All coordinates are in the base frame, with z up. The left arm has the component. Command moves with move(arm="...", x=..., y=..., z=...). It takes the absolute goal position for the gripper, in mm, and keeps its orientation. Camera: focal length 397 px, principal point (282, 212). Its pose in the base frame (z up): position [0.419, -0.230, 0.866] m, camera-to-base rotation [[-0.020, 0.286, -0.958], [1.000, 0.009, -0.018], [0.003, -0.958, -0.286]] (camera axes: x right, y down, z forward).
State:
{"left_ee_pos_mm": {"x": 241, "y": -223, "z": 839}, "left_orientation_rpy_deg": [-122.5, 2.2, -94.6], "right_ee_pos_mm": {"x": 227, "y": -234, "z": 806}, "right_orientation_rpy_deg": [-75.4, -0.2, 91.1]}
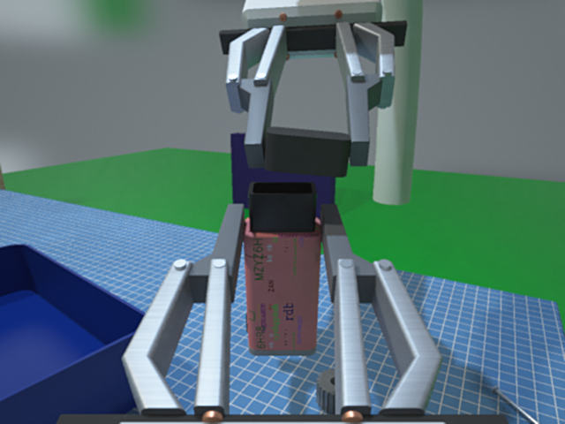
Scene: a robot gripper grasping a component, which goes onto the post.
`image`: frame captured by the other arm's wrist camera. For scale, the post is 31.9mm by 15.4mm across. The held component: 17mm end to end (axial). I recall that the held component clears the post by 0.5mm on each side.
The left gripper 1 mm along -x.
move(arm="left", x=240, y=-223, z=839)
